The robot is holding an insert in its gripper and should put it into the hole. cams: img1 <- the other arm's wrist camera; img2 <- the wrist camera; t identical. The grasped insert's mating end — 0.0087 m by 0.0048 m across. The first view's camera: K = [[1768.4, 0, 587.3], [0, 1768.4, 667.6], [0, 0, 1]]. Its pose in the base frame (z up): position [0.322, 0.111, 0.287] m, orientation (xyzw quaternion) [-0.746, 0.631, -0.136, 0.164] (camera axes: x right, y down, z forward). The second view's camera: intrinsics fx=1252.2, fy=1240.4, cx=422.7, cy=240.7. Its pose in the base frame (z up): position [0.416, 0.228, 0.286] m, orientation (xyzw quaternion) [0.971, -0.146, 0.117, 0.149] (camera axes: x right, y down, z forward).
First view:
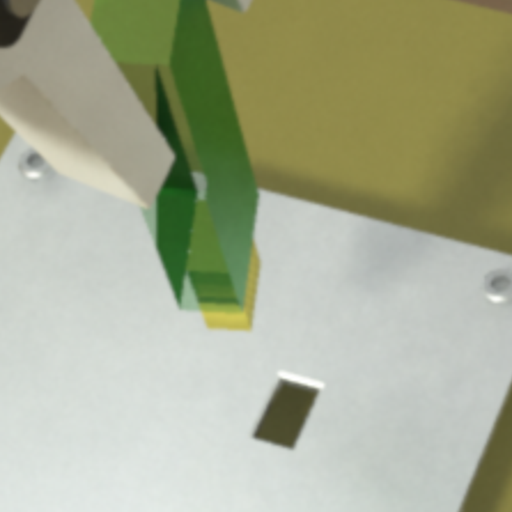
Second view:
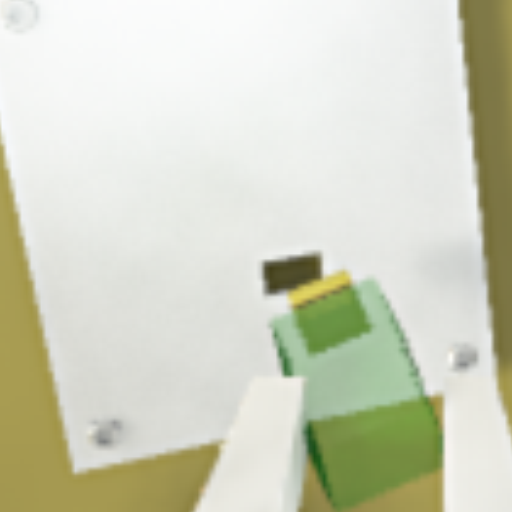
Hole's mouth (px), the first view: [286, 410]
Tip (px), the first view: [234, 297]
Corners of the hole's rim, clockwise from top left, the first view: [280, 374], [320, 385], [292, 446], [251, 435]
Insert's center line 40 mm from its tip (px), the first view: [156, 58]
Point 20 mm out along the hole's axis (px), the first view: [257, 310]
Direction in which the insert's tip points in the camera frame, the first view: [-0.01, 0.33, 0.94]
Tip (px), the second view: [323, 294]
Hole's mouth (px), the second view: [294, 275]
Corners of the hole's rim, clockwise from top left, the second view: [262, 264], [321, 253], [325, 285], [267, 296]
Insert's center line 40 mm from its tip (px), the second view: [370, 426]
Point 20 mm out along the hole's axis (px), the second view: [320, 316]
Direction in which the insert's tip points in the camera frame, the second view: [-0.20, -0.31, 0.93]
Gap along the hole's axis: 20.1 mm
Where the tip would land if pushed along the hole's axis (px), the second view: [296, 255]
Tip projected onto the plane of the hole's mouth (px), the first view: [265, 398]
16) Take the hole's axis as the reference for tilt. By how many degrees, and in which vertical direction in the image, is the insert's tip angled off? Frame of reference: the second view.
3° up
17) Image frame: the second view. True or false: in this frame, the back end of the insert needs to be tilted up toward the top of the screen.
True
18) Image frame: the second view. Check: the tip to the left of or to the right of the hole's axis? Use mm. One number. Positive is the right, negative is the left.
0.5
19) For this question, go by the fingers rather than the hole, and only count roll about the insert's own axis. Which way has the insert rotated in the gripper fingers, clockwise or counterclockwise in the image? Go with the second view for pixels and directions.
Counterclockwise
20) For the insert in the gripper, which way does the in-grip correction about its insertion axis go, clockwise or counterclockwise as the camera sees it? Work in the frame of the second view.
clockwise
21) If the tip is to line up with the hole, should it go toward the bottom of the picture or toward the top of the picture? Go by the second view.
Down
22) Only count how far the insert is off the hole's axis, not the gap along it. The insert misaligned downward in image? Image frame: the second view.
No
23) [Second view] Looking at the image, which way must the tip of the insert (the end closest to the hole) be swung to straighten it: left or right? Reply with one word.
left
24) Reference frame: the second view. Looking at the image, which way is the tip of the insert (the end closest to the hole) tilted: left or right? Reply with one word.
right
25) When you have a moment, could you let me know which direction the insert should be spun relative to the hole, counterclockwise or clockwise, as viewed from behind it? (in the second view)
Clockwise
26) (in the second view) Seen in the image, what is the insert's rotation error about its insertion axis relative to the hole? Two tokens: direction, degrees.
anticlockwise 15
